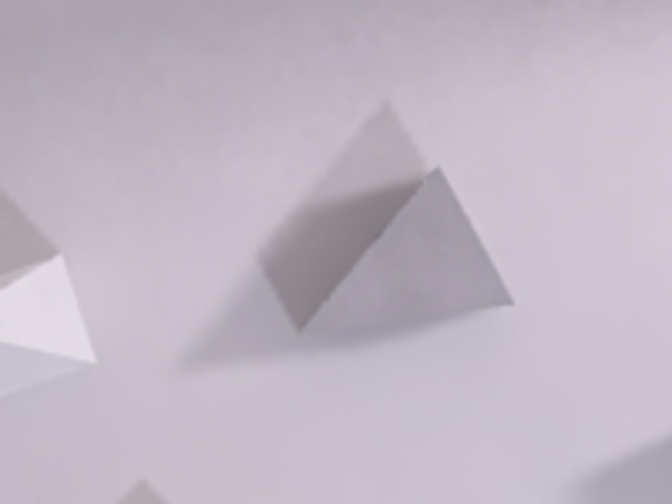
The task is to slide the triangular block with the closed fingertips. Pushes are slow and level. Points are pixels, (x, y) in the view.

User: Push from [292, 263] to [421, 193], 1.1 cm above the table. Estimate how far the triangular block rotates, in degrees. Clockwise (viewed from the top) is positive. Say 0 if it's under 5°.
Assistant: 13

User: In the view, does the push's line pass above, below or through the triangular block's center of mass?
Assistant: Above it

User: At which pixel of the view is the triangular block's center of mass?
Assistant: [414, 269]

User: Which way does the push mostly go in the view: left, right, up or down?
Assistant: right
